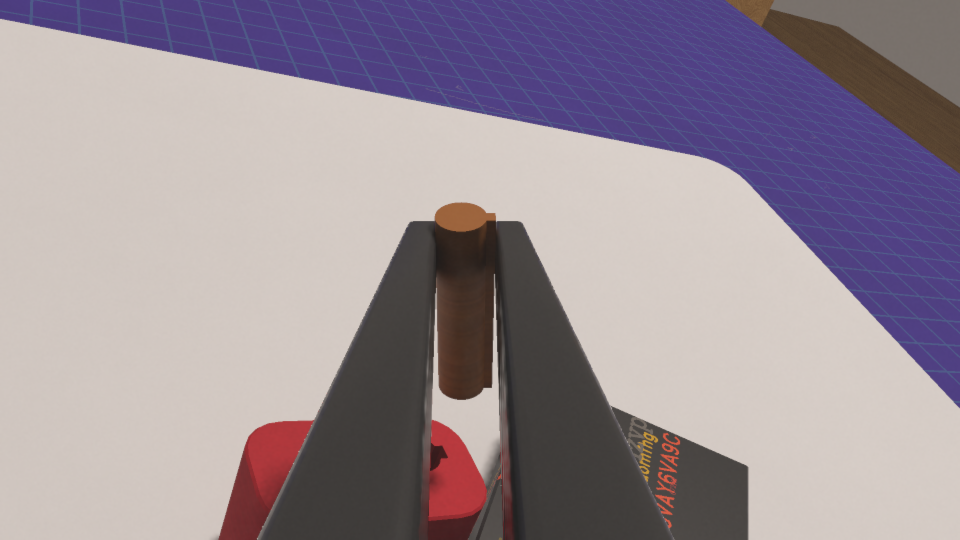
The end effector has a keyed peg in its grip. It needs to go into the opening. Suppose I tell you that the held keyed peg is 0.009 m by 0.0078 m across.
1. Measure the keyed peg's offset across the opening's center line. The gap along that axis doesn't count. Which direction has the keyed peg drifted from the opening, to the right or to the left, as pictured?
It has drifted to the right.
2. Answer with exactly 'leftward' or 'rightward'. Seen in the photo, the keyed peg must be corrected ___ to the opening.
leftward
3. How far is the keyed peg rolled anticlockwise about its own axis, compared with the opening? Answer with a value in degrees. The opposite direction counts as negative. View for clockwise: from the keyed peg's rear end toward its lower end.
-22
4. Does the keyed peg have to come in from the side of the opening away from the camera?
Yes
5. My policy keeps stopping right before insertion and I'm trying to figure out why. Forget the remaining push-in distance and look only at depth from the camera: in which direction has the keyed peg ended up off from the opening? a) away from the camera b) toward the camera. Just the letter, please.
a
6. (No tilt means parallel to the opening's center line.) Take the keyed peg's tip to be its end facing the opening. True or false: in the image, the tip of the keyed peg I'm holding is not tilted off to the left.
True
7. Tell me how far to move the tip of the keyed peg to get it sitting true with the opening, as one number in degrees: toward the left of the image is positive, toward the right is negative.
17°
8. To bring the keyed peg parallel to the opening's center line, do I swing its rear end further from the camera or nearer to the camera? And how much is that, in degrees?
9 deg further
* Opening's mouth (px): [416, 453]
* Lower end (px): [461, 383]
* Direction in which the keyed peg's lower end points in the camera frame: [0.00, 0.80, 0.60]
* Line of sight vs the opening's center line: 49 deg
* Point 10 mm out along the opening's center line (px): [433, 411]
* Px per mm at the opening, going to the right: 5.7
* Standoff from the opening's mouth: 17.0 mm
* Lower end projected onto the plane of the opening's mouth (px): [431, 455]
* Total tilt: 19 deg
